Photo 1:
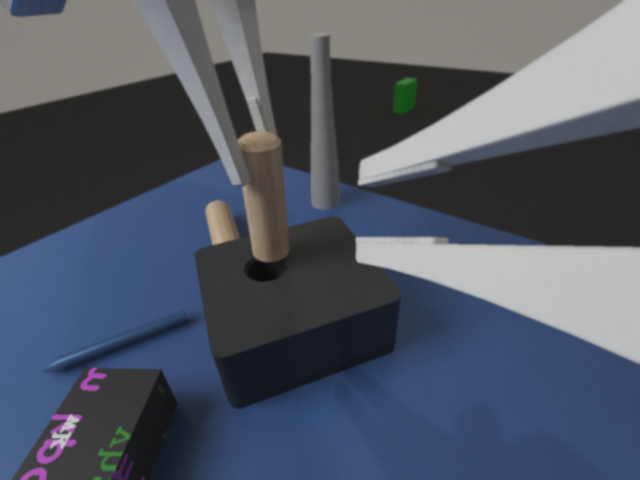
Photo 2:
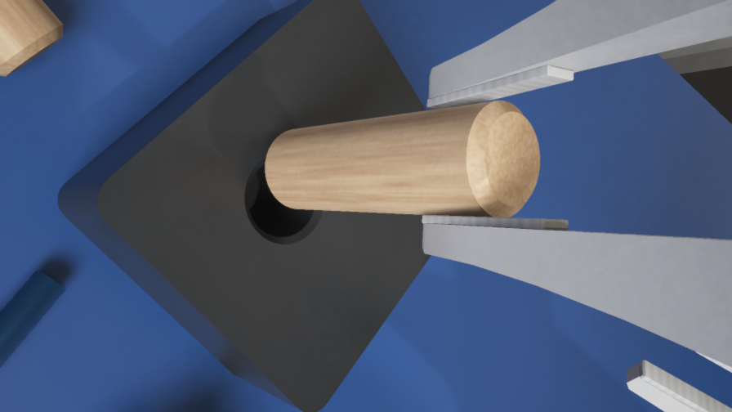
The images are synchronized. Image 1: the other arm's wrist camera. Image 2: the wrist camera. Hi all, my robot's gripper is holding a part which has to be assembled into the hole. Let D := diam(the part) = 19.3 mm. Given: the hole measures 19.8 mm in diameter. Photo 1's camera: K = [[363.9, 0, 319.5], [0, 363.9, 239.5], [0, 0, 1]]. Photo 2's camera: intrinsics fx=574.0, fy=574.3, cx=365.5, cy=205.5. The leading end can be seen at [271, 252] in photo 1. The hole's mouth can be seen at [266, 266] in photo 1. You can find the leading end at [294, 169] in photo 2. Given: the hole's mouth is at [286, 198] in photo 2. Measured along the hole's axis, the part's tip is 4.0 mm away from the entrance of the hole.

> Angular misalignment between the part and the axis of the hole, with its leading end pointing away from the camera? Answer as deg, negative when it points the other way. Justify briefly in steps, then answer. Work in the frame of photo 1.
Leading end at [271, 252]
50 mm back along its center line: [261, 165]
If it were straight, that would be at [258, 164]
The difference has a component of 1.2 px closer to the camera
At about 0.91 px/mm, that's 1.2 / 0.91 = 1.3 mm
Its rear end leans asin(1.3 / 50) = 1° that way, so its leading end points farther from the camera
So: 1
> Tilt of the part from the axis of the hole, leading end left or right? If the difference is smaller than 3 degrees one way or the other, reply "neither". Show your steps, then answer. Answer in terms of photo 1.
Leading end at [271, 252]
50 mm back along its center line: [261, 165]
If it were straight, that would be at [258, 164]
The difference has a component of 2.7 px right
At about 2.26 px/mm, that's 2.7 / 2.26 = 1.2 mm
Its rear end leans asin(1.2 / 50) = 1° that way, so its leading end points left
So: neither
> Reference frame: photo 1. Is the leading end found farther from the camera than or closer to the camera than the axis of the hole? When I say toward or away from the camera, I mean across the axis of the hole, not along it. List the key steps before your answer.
Photo 1: leading end at [271, 252], hole at [266, 266]
Photo 2: leading end at [294, 169], hole at [286, 198]
Let g be the gap along the axis, d the offset away from photo 1's camera, and s the offset to the right in photo 1
s ≈ 3.9 mm
In photo 1 it looks 6.7 mm out along the axis: 0.78 g + 0.63 d - 0.01 s = 6.7
In photo 2 it looks 2.0 mm out along the axis: 0.52 g - 0.48 d + 0.7 s = 2.0
Solving: g = 4.0 mm, d = 5.8 mm
So: Farther
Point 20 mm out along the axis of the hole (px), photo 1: [261, 235]
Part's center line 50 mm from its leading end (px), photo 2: [453, 162]
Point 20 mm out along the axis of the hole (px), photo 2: [333, 198]
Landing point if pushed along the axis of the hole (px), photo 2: [286, 169]
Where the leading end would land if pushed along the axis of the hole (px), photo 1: [272, 258]
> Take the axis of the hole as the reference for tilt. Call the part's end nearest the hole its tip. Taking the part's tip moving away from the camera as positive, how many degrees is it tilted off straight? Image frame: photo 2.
-2°
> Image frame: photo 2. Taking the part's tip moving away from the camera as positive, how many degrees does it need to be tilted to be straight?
2°
